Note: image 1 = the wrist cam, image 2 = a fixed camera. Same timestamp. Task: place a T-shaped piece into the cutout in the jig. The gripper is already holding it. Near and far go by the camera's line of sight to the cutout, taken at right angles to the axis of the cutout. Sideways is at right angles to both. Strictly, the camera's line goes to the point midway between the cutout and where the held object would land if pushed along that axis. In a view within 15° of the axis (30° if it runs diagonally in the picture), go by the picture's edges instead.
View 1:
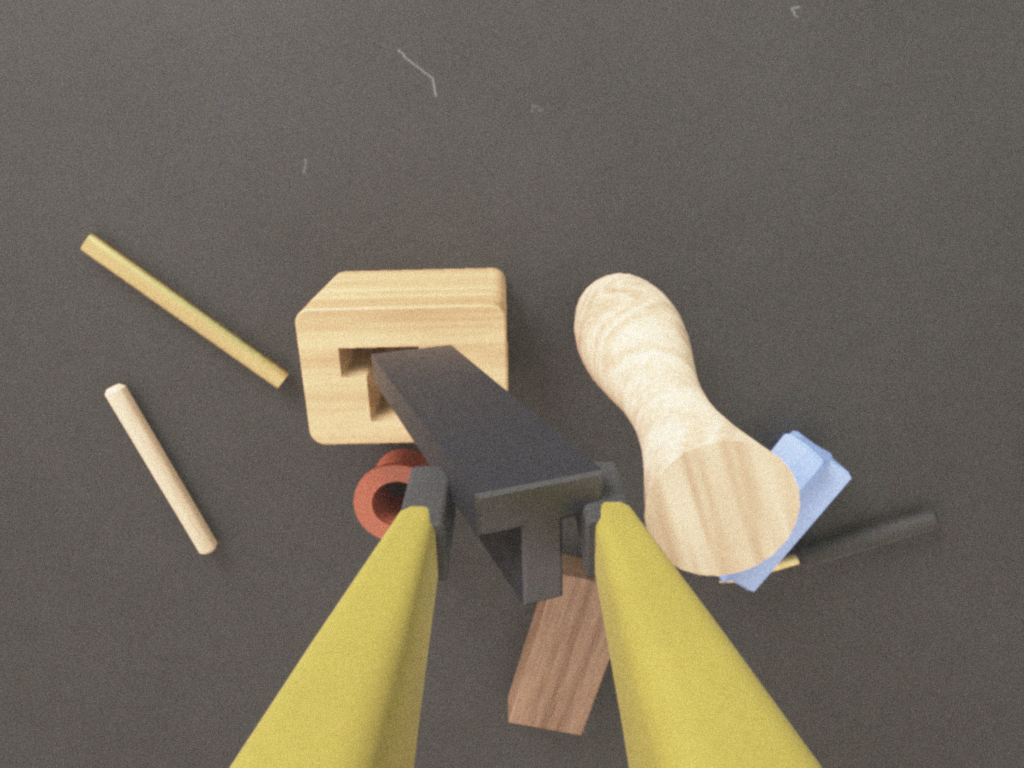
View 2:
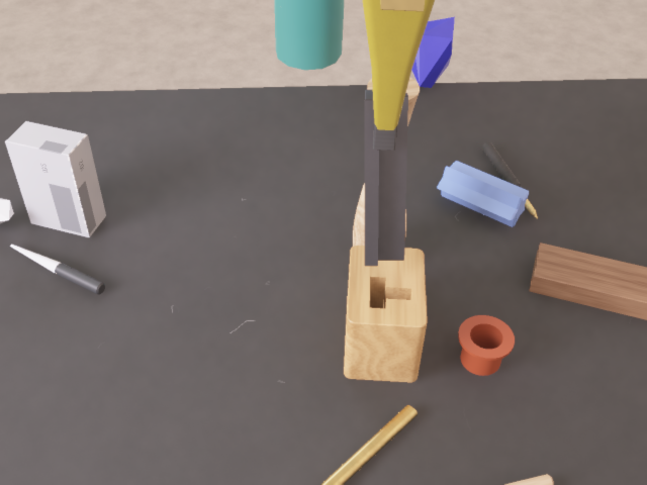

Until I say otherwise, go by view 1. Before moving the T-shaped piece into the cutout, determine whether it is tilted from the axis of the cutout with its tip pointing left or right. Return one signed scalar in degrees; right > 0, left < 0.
-17

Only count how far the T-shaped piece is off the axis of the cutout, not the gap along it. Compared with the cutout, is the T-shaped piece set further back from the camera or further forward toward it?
Further forward

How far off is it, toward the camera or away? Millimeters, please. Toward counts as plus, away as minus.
+9.7 mm

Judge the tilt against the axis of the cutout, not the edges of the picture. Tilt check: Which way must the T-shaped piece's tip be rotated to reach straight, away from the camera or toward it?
The tip must be rotated 12° toward the camera.

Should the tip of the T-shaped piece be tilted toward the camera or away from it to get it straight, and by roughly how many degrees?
Toward the camera, 12°
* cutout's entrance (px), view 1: (381, 385)
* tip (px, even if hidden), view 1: (414, 387)
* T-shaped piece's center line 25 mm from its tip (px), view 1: (436, 414)
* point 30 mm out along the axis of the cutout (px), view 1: (364, 424)
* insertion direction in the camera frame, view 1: [-0.01, -0.36, 0.93]
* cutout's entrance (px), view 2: (391, 293)
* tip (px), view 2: (384, 258)
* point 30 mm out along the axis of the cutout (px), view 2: (395, 256)
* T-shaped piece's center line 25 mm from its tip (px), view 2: (384, 218)
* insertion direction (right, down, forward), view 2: [-0.02, 0.72, 0.69]
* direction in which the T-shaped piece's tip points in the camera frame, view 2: [0.02, 0.92, 0.40]
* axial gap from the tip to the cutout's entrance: 16.0 mm
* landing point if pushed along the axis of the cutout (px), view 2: (382, 277)
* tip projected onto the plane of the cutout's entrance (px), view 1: (420, 368)

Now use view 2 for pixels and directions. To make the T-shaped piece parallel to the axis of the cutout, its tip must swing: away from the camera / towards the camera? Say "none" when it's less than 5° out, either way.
away
